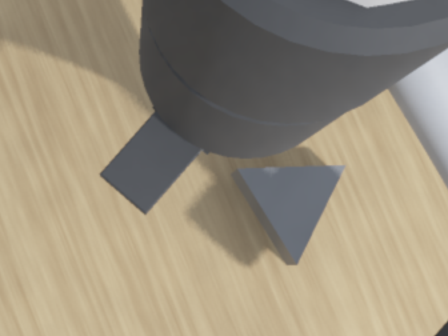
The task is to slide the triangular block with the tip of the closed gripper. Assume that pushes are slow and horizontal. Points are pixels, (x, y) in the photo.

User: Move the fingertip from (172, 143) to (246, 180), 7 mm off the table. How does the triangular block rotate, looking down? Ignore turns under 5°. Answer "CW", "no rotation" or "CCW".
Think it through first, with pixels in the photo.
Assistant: In the photo, it goes mostly right.
The center of mass is at (288, 201).
The push's line passes through the center of mass.
Pushing right, through the center of mass, slides it with almost no turn.
Answer: no rotation
